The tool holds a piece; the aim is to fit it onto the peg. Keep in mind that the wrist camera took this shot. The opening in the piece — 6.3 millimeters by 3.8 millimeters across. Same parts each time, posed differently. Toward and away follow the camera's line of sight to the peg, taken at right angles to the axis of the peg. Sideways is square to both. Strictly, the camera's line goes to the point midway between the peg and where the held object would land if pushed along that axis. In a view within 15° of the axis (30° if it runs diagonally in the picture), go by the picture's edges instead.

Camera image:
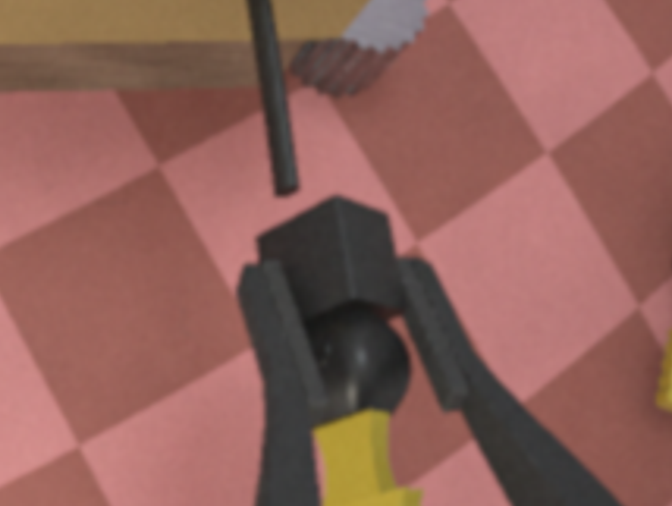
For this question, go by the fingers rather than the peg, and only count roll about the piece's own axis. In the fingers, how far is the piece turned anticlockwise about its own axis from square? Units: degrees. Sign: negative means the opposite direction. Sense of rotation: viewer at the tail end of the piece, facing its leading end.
-31
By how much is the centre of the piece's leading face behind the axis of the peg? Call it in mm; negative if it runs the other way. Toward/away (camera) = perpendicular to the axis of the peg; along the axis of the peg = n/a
-0.1
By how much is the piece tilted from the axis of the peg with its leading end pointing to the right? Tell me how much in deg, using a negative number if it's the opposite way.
-2
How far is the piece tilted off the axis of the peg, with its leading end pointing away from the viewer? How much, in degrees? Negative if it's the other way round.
10

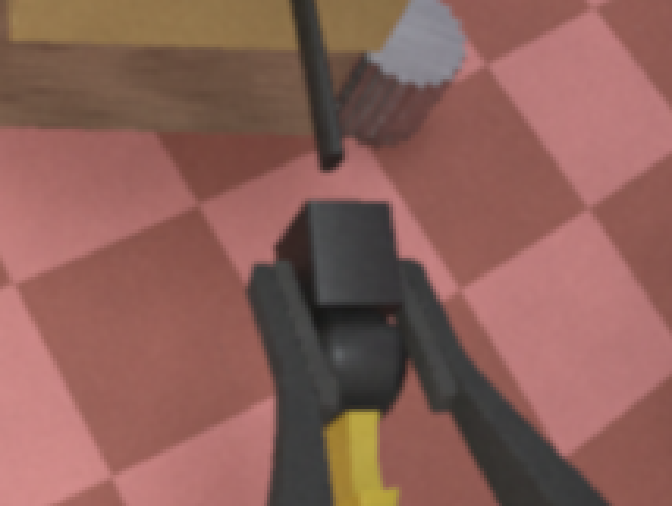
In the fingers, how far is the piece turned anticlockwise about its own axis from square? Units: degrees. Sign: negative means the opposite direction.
0
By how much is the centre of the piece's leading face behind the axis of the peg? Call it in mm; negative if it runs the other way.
3.7
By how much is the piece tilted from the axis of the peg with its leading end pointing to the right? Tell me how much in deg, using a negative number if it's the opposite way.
2

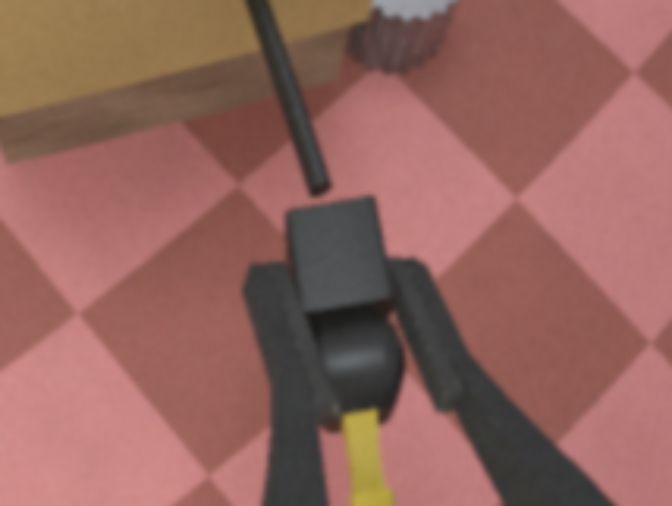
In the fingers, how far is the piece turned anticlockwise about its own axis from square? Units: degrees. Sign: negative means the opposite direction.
19
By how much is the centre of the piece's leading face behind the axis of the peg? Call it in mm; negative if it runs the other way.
1.5
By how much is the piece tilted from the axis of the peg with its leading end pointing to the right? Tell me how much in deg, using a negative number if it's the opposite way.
7
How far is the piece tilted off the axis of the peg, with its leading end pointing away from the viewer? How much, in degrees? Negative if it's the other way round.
9

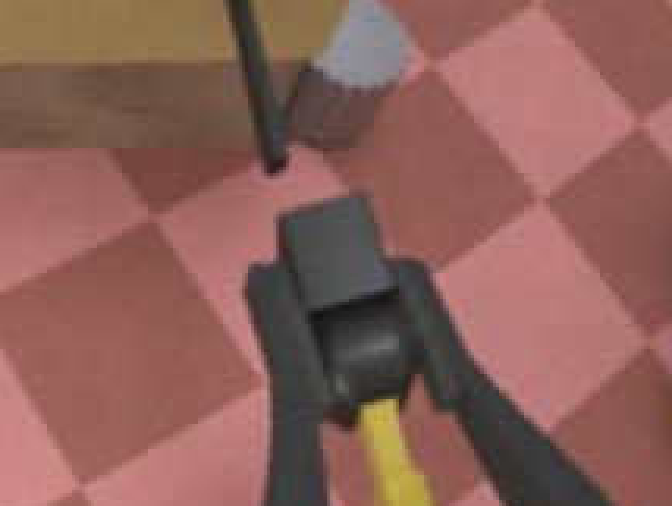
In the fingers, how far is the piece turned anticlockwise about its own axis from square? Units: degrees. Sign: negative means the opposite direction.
17
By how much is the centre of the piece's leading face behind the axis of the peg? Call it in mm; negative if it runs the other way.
1.9
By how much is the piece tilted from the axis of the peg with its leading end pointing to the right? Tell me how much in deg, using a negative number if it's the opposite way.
-5
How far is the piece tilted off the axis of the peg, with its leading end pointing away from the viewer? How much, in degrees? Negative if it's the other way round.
1

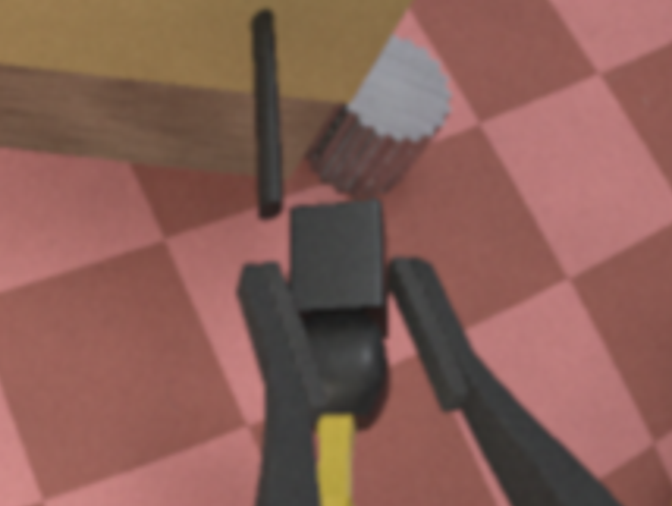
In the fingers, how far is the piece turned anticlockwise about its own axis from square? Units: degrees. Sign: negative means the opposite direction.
26
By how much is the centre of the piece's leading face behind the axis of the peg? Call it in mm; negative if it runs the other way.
3.4
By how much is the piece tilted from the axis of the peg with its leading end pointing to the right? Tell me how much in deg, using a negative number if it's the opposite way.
2
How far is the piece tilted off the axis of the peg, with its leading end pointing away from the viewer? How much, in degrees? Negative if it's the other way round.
-3

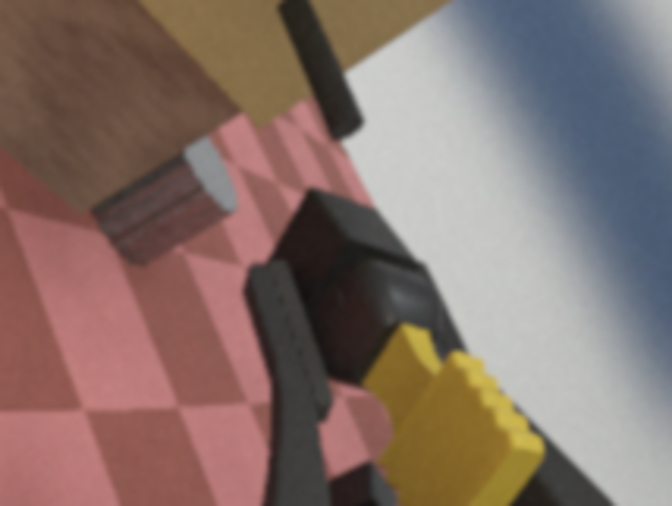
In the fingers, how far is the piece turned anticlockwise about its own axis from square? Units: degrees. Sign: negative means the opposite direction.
-20
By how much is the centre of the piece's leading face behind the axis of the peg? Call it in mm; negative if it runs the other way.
0.3
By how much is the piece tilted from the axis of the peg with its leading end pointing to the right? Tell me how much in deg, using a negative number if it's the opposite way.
-10
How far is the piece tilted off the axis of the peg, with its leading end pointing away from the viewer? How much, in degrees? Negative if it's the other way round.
15

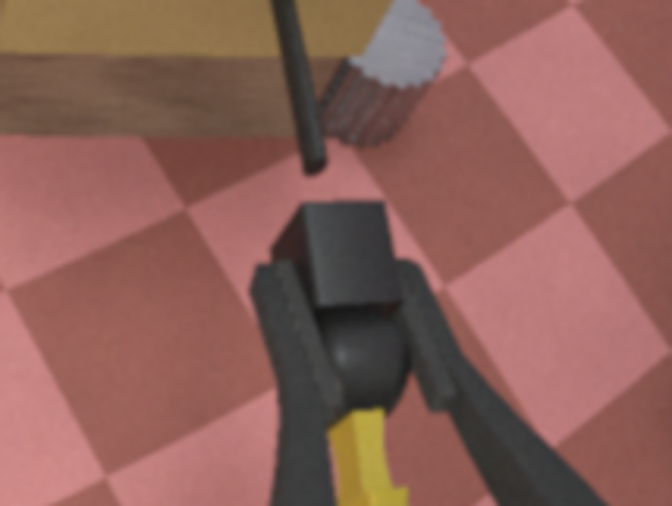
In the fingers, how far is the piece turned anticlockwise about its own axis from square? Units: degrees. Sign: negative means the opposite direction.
0
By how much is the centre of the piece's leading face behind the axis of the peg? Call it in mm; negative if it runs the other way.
0.0
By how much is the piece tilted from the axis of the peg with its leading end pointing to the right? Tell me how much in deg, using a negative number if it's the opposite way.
0
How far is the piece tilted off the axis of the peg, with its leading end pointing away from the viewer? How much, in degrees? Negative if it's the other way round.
0

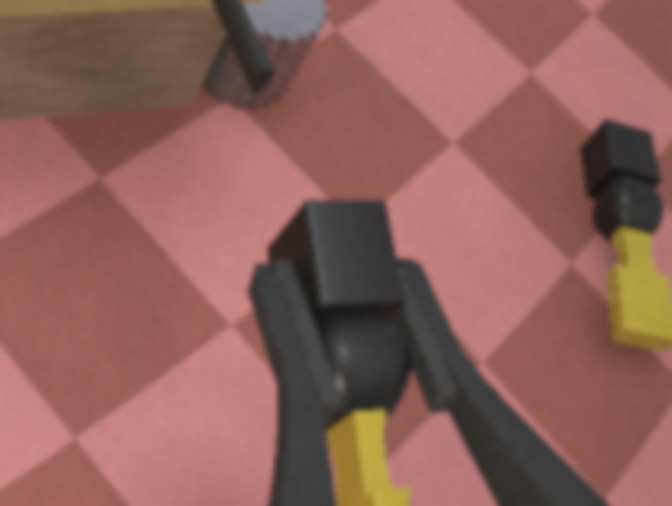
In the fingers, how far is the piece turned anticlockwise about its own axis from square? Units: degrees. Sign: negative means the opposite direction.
-4
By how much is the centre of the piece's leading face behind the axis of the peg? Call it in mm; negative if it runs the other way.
0.0
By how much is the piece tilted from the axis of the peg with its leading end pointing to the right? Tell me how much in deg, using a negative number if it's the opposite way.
12
